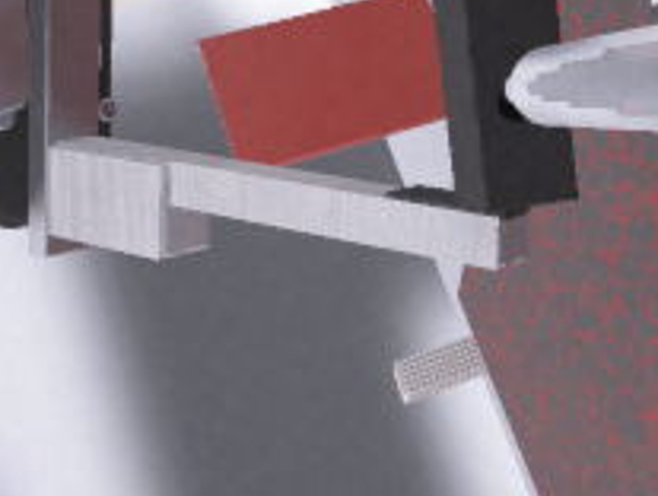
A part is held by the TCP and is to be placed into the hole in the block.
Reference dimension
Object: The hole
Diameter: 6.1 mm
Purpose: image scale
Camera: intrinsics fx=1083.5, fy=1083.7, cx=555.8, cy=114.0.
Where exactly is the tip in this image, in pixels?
(520, 88)
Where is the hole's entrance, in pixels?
(515, 102)
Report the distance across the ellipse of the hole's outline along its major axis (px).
39 px
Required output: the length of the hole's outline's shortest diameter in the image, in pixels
37 px
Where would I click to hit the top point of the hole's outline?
(513, 83)
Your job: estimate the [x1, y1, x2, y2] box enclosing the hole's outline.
[496, 83, 534, 122]
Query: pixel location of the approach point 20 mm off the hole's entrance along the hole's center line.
(559, 99)
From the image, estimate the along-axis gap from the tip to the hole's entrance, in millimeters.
15.3 mm
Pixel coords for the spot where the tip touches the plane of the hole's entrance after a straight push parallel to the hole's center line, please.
(489, 91)
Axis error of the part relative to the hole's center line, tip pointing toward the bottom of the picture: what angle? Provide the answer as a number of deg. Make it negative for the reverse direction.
-0.5
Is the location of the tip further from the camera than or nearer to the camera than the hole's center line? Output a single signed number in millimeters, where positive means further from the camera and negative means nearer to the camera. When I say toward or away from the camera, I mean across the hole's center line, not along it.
-4.1
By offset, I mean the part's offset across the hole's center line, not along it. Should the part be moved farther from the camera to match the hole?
Yes
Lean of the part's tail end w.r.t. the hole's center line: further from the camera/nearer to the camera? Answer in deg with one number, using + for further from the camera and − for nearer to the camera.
-4.1
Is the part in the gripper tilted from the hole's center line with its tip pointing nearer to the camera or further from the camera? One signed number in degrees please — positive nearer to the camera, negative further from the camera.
-4.1
